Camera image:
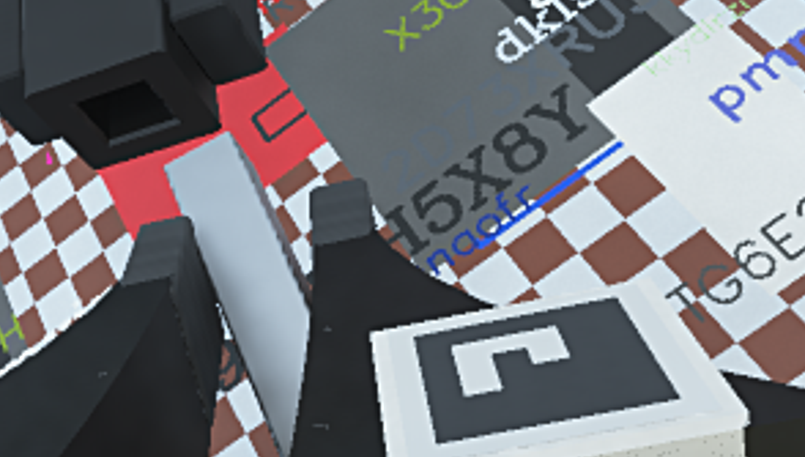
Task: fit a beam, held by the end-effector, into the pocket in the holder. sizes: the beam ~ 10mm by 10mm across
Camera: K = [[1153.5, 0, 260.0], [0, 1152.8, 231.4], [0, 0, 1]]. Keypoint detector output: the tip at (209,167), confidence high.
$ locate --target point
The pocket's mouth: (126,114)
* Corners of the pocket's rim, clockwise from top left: (75,106), (144,82), (176,122), (109,143)
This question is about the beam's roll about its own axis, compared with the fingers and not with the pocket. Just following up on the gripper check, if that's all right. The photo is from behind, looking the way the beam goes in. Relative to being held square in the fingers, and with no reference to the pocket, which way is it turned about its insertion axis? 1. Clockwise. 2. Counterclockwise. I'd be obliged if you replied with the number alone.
2
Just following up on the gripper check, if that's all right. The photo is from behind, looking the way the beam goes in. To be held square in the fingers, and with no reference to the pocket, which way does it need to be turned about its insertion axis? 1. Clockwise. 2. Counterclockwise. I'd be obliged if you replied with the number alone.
1
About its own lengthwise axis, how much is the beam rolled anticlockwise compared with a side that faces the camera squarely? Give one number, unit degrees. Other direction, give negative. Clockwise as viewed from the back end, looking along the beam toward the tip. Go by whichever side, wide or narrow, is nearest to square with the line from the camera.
8
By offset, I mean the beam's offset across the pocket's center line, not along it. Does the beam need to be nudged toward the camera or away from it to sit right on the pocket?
Away from it
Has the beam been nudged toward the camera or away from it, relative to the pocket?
Toward it
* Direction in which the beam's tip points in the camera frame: [-0.34, -0.77, 0.54]
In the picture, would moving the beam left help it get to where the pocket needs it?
Yes
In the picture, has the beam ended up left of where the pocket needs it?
No
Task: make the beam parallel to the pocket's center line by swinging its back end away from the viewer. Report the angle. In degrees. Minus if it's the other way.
6
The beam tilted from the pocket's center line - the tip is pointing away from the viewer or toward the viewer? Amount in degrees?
6 degrees away
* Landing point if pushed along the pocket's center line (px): (200,95)
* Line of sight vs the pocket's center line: 54 degrees
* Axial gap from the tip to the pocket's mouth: 11.9 mm
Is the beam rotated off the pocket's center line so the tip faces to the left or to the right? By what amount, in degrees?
13 degrees left
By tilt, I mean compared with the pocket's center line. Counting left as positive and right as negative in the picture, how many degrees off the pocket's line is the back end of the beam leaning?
-13°
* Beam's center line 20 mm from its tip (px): (261,287)
